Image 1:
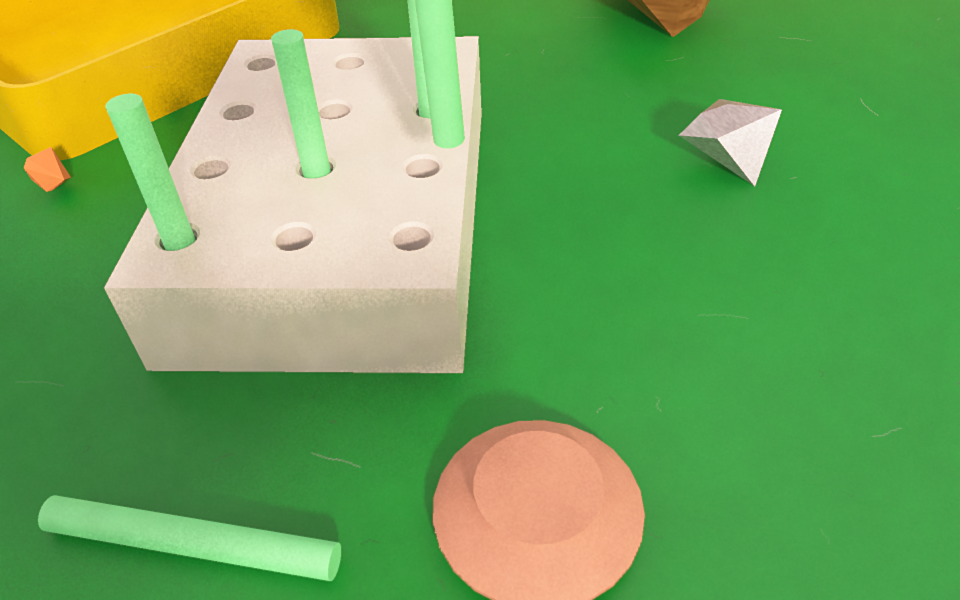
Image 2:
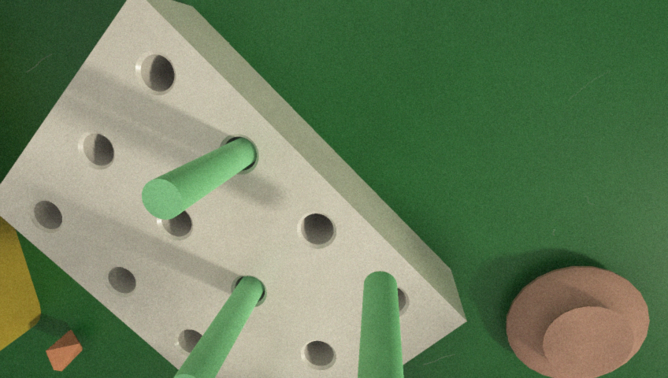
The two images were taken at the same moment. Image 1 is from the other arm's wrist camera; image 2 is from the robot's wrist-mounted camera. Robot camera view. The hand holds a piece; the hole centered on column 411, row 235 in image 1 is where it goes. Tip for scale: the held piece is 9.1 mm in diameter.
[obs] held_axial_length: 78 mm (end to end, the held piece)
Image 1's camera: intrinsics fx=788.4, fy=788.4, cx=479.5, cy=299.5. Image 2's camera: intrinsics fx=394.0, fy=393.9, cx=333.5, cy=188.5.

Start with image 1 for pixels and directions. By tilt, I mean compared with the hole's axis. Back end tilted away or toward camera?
toward
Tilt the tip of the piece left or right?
Left
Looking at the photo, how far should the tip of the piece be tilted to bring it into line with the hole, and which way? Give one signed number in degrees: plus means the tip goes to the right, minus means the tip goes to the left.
-2°
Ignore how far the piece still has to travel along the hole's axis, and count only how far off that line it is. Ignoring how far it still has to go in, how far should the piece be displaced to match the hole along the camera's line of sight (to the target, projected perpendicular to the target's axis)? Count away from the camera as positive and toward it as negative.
-14 mm
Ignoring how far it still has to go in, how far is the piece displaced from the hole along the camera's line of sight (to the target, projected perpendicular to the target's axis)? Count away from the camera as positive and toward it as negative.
+14 mm
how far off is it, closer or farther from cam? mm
farther, 14 mm
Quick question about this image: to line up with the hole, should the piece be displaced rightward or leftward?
It should be displaced leftward.
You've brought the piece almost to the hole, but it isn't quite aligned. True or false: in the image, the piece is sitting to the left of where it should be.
False
